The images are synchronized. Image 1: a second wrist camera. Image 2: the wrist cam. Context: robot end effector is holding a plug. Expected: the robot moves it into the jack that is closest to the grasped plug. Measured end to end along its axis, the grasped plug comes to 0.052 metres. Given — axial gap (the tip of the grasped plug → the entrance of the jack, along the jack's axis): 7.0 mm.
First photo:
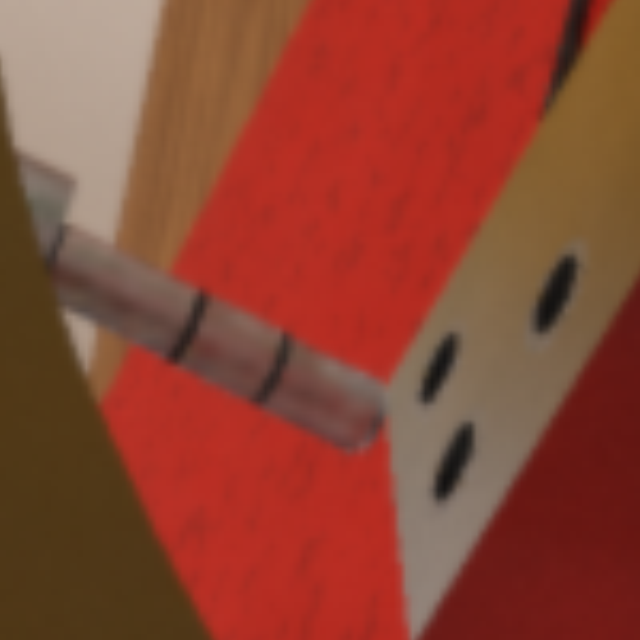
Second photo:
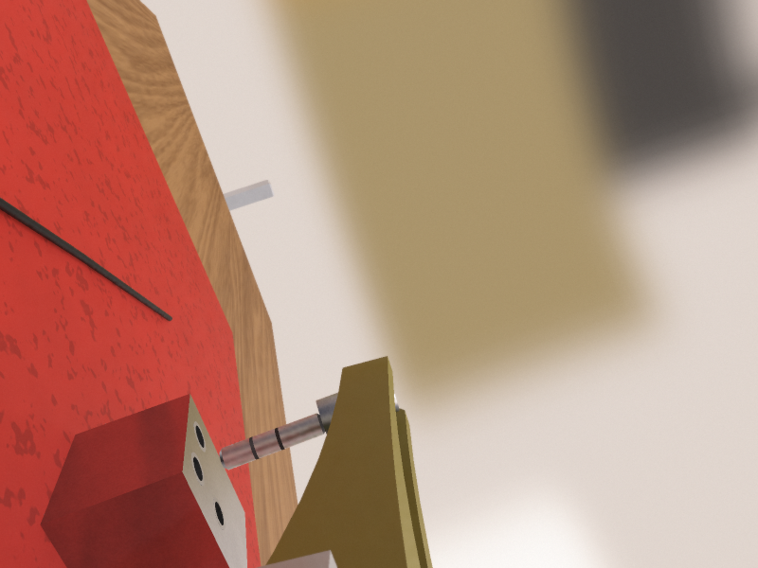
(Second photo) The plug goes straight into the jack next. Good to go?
Yes. It's lined up and straight, so slide it straight in.
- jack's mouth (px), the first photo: (454, 462)
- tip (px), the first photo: (375, 422)
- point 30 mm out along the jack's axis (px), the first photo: (118, 291)
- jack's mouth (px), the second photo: (197, 468)
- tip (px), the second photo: (222, 460)
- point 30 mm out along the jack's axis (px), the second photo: (300, 431)
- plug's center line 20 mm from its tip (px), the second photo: (290, 434)
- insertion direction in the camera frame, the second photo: [-0.94, 0.33, -0.11]
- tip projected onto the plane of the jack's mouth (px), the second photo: (197, 469)
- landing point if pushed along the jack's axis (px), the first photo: (454, 463)
